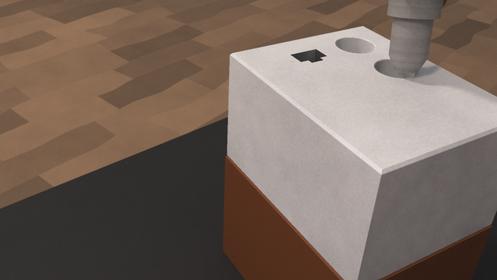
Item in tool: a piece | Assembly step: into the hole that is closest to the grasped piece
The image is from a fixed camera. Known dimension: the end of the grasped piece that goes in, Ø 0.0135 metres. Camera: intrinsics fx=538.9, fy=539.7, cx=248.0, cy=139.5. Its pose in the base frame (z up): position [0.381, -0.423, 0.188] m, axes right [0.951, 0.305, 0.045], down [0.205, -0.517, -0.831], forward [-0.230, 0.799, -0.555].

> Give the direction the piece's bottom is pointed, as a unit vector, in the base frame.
[0.09, -0.23, -0.97]

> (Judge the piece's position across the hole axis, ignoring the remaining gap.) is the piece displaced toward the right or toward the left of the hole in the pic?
toward the right

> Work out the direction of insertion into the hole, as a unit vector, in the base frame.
[0.00, 0.00, -1.00]

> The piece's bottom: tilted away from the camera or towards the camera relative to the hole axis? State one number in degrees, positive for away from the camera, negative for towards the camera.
-13.4

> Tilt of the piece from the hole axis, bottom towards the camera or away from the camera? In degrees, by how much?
13.4 deg towards

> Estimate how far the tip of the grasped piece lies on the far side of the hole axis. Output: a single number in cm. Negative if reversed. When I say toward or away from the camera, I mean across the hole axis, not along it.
-0.4

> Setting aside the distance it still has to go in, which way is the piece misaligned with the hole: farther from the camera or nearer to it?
Nearer

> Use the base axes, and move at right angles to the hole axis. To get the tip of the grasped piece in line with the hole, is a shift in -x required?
yes

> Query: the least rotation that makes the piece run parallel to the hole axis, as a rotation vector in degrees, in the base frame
[13, 5, 0]

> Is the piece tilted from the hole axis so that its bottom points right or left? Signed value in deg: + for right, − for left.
+5.1

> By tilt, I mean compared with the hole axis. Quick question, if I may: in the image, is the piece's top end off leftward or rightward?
It is off 5.1° leftward.
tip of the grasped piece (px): x=406, y=70
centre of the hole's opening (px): x=395, y=68
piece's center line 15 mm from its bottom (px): x=411, y=27
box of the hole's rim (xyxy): [374, 59, 417, 77]
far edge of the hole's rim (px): x=397, y=59
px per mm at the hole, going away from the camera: 1.2
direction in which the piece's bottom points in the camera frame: [-0.03, 0.94, 0.33]
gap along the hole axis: 0.2 cm
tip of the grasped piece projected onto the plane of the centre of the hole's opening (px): x=405, y=75
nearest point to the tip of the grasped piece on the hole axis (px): x=396, y=64
